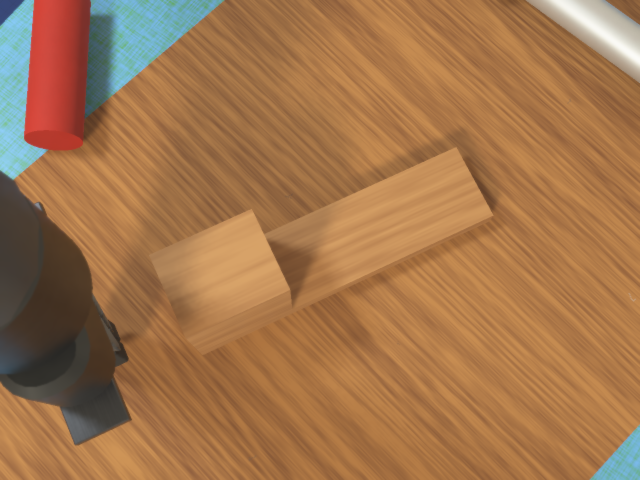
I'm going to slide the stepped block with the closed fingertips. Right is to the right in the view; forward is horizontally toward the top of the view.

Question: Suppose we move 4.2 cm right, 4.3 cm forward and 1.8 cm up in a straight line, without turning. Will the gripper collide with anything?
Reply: Yes.
